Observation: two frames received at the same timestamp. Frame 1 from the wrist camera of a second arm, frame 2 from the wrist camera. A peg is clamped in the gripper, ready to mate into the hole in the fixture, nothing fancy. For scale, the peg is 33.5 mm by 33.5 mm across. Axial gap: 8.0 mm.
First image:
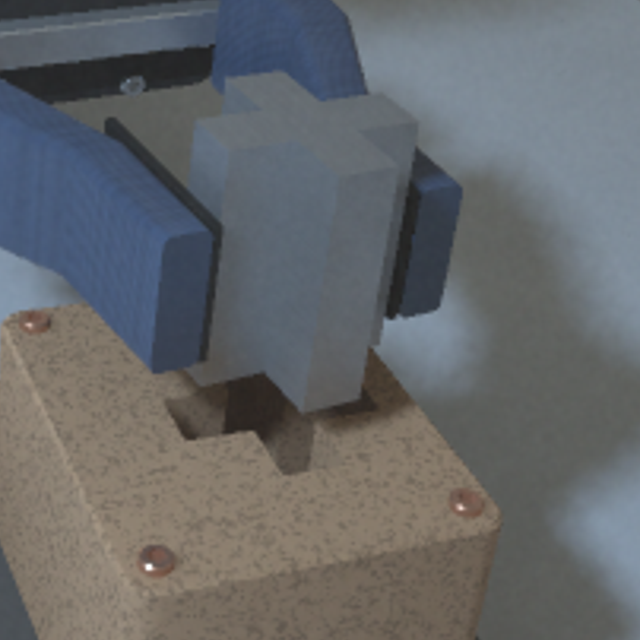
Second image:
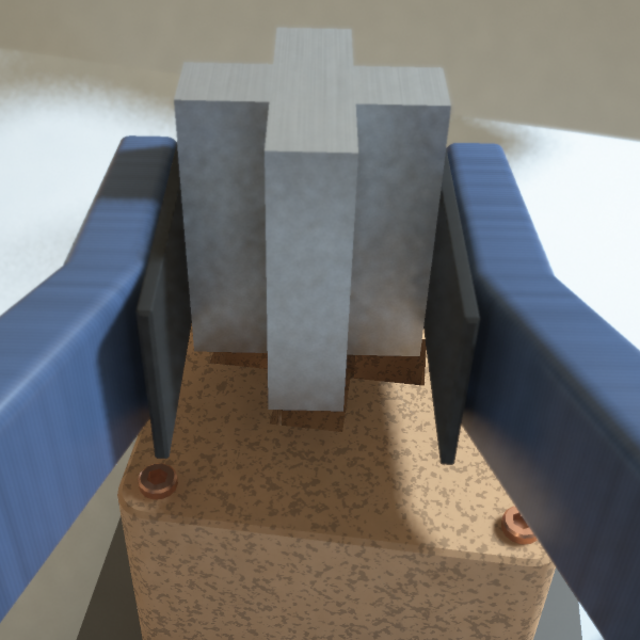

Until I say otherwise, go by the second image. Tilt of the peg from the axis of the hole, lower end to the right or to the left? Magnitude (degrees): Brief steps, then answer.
Lower end at (307, 330)
30 mm back along its center line: (311, 160)
If it were straight, that would be at (311, 160)
The difference has a component of 0.0 px to the right
At about 7.56 px/mm, that's 0.0 / 7.56 = 0.0 mm
Its top leans asin(0.0 / 30) = 0° that way
So: 0 deg
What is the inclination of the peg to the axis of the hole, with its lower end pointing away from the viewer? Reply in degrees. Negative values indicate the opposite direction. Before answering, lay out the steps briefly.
Lower end at (307, 330)
30 mm back along its center line: (311, 160)
If it were straight, that would be at (311, 160)
The difference has a component of 0.0 px away from the viewer
At about 3.93 px/mm, that's 0.0 / 3.93 = 0.0 mm
Its top leans asin(0.0 / 30) = 0° that way
So: 0
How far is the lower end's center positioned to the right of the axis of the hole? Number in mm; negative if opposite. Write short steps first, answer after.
Lower end at (307, 330), hole at (320, 351)
Gap along the axis ≈ 8.0 mm
Pushed straight in, it lands at (306, 368)
Its miss has a component of 13.0 px to the left
Scale that way ≈ 6.26 px/mm
Offset = 13.0 / 6.26 = 2.1 mm
So: -2.1
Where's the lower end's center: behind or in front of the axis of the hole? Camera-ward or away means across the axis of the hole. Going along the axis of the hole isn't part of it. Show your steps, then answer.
The second image: lower end at (307, 330), hole at (320, 351)
The first image: lower end at (276, 347), hole at (271, 405)
Let g be the gap along the axis, d the offset away from the second image's camera, and s the offset to the right in the second image
s ≈ -2.1 mm
In the second image it looks 3.0 mm out along the axis: 0.74 g + 0.68 d + 0.01 s = 3.0
In the first image it looks 9.2 mm out along the axis: 0.81 g - 0.48 d - 0.33 s = 9.2
Solving: g = 8.0 mm, d = -4.2 mm
So: in front
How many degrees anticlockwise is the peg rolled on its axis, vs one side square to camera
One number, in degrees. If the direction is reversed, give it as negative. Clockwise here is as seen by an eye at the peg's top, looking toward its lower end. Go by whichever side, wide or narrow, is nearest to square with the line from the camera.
0
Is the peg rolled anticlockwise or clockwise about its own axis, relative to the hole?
anticlockwise
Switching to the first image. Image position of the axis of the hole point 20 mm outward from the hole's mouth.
(287, 300)
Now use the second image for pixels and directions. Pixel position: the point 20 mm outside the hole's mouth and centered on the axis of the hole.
(323, 251)
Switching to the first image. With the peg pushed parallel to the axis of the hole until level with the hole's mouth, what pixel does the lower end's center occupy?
(270, 388)
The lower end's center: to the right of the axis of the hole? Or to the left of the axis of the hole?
left
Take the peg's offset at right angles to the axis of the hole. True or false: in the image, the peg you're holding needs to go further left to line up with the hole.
False
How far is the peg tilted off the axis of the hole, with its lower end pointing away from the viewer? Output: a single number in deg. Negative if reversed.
0
